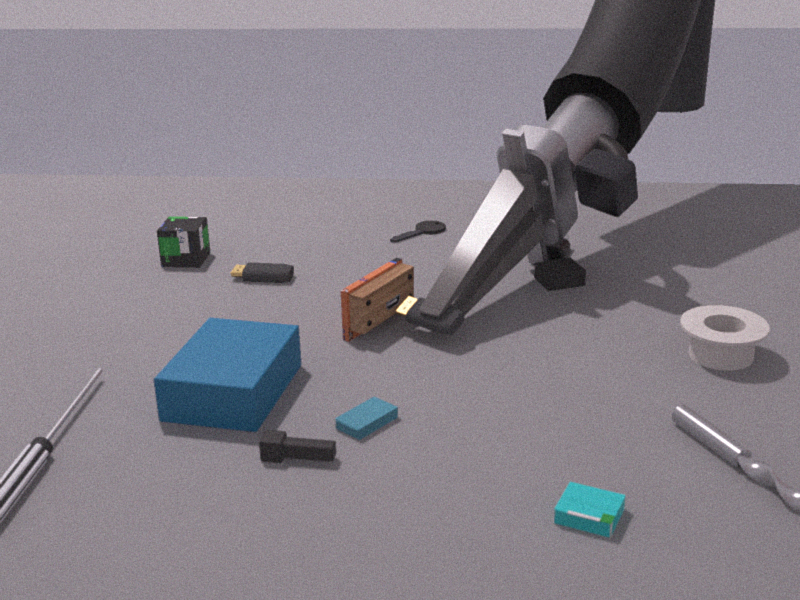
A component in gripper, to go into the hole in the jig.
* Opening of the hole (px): x=393, y=302
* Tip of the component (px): x=403, y=306
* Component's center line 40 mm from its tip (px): x=453, y=322
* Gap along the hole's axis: 8.3 mm
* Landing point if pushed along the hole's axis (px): x=392, y=303
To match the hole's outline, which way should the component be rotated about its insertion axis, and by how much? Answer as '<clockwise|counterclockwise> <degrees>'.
clockwise 21.4
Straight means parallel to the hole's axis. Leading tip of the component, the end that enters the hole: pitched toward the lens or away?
Away
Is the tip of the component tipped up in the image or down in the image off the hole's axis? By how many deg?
Up, 2.8°
